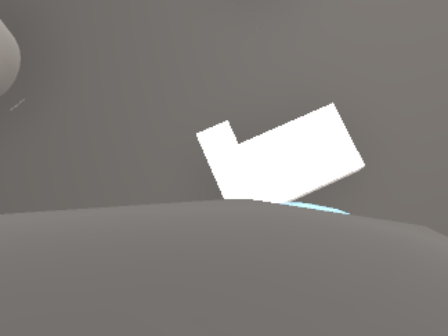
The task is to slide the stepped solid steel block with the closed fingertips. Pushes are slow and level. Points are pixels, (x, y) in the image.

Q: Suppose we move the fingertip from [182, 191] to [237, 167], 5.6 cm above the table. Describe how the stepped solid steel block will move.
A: It slides along with almost no turn.
